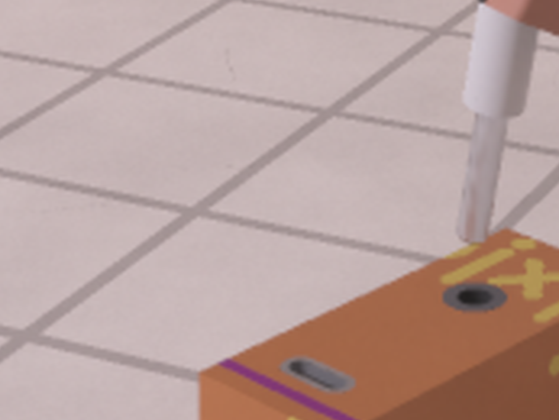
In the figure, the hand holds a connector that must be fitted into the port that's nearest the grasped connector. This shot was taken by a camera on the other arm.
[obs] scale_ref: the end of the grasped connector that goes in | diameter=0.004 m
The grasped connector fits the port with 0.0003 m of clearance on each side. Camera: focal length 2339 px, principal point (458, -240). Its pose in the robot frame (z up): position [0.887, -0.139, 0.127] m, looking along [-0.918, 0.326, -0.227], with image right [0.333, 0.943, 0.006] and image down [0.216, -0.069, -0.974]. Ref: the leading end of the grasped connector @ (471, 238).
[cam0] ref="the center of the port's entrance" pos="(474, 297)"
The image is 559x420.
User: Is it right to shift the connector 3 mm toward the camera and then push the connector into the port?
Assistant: Not yet. That move goes the wrong way. Tilt the connector's upper end 8.3° left and 4.2° away from the camera, pivoting on its tip. Shift the connector 3 mm away from the camera. Then push it straight in.
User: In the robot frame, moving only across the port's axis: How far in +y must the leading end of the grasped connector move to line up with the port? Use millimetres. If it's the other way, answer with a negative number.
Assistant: 2
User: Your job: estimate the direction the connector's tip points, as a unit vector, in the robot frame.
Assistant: [-0.12, -0.11, -0.99]
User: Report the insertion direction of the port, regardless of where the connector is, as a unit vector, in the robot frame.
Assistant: [0.00, 0.00, -1.00]
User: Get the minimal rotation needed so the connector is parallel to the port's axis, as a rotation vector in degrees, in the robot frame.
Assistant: [6, -7, 0]
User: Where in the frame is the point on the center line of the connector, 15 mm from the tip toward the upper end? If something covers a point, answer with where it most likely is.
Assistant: (490, 126)
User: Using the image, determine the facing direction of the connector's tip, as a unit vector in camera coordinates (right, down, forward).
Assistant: [-0.15, 0.94, 0.30]
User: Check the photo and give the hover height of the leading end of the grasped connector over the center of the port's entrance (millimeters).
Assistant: 9 mm
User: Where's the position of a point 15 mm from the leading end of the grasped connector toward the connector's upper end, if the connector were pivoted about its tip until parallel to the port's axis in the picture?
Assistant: (472, 121)
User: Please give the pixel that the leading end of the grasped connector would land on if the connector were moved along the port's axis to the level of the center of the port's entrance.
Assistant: (470, 309)
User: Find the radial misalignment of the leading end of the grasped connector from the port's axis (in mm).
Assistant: 3 mm
